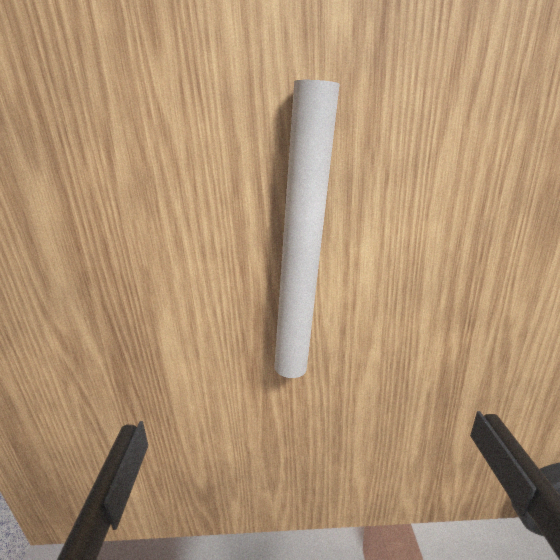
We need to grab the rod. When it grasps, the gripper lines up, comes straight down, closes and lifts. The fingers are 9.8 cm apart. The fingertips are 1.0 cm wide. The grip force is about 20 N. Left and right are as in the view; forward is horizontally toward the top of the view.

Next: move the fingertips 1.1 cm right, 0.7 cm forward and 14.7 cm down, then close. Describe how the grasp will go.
It's held firmly, and lifts cleanly.

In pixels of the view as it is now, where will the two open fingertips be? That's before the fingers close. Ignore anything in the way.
(231, 248) and (376, 245)

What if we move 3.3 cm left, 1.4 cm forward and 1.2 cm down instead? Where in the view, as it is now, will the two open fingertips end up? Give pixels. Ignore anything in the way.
(44, 370) and (359, 361)

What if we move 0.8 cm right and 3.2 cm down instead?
(193, 364) and (448, 357)
